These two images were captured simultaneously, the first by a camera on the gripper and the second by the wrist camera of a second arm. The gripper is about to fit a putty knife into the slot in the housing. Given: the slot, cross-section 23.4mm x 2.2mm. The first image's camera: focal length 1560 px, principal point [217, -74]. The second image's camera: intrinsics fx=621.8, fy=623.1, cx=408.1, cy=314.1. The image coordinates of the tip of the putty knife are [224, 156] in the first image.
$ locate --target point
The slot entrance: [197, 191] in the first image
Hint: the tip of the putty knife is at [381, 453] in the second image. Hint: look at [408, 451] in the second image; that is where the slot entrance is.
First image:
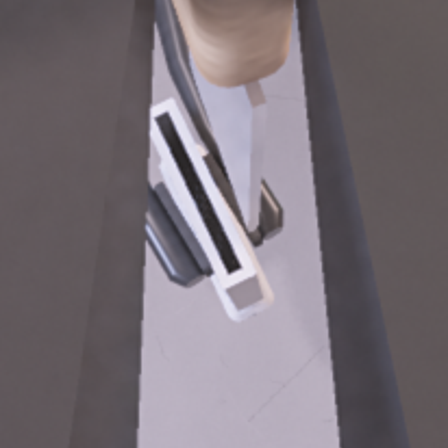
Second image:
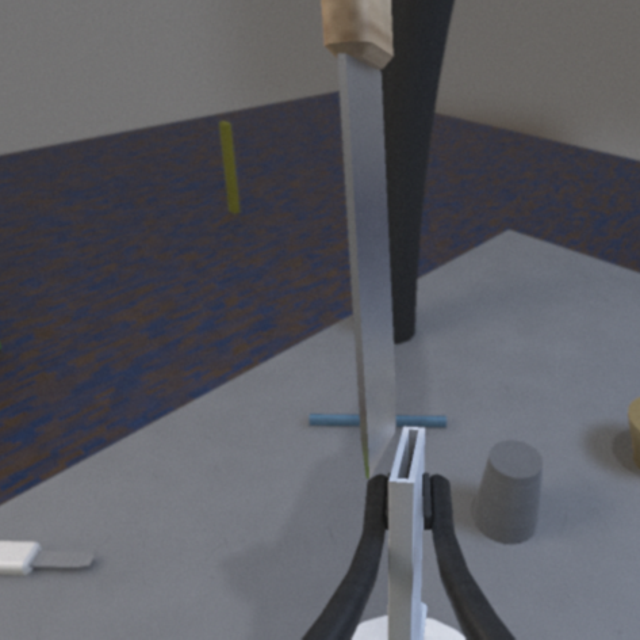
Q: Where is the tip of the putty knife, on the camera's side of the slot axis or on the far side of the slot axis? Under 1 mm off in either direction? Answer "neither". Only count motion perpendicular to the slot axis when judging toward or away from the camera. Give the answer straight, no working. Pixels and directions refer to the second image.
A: Camera's side

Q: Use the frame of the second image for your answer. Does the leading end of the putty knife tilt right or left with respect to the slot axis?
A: Right

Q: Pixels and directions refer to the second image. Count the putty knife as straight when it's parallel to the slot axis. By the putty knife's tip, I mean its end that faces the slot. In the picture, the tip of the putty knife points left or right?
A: right

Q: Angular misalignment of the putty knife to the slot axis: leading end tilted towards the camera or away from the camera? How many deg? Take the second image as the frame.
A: Away, 1°

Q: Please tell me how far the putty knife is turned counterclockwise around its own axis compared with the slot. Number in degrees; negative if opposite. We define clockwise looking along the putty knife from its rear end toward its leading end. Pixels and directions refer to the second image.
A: -6

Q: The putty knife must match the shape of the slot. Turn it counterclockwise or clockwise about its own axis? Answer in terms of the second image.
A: Counterclockwise
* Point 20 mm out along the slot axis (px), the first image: [186, 169]
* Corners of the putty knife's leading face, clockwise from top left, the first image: [196, 85], [201, 83], [253, 229], [248, 231]
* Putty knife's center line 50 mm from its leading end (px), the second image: [368, 203]
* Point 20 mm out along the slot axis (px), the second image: [410, 359]
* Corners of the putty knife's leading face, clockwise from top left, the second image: [392, 431], [395, 431], [369, 478], [366, 477]
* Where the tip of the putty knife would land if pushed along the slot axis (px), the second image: [381, 456]
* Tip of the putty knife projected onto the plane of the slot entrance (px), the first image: [224, 156]

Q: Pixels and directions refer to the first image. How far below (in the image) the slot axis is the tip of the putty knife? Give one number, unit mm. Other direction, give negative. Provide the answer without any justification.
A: -5

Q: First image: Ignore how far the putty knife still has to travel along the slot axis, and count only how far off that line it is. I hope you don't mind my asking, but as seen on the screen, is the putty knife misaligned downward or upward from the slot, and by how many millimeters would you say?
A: Upward, 5 mm

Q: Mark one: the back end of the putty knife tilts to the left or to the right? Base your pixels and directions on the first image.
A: right

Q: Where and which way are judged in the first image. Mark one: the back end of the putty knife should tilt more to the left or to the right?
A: left
